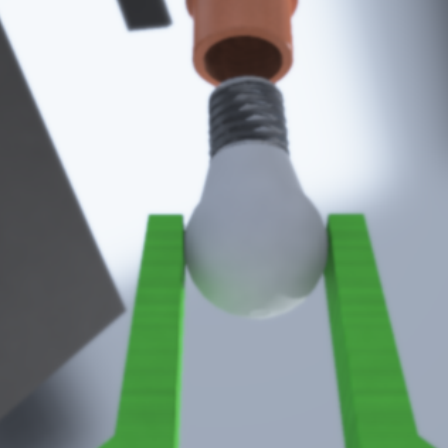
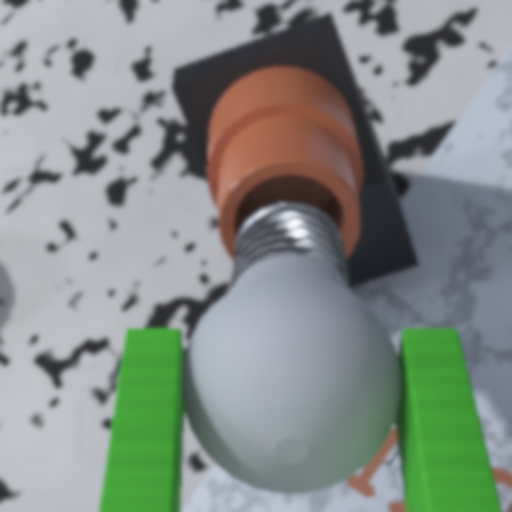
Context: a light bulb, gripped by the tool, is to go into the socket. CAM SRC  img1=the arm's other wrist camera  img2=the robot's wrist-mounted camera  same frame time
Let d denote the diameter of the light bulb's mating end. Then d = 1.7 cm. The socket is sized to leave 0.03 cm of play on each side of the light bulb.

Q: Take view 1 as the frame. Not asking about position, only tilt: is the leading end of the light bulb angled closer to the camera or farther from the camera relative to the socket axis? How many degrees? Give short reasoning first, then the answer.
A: If it were straight, the light bulb would be seen about 53° from end-on
It's seen about 53° from end-on
Its back end leans 53 - 53 = 0°
Final answer: 0 degrees

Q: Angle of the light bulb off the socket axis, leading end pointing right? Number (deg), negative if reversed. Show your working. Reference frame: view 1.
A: Leading end at (245, 99)
30 mm back along its center line: (253, 223)
If it were straight, that would be at (248, 223)
The difference has a component of 5.5 px right
At about 5.17 px/mm, that's 5.5 / 5.17 = 1.1 mm
Its back end leans asin(1.1 / 30) = 2° that way, so its leading end points left
Final answer: -2
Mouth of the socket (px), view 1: (242, 62)
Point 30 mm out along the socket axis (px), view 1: (245, 179)
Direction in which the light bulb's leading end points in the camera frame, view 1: [-0.04, -0.86, 0.51]
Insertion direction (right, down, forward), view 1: [0.00, -0.86, 0.51]
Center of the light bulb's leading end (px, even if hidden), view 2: (289, 249)
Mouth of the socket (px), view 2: (289, 224)
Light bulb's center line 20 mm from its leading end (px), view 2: (289, 320)
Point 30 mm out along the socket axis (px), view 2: (298, 326)
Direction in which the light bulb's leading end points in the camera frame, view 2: [0.04, -0.50, 0.87]
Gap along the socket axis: 9.6 mm
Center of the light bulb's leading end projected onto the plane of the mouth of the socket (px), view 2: (286, 220)
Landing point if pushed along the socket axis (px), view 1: (244, 64)
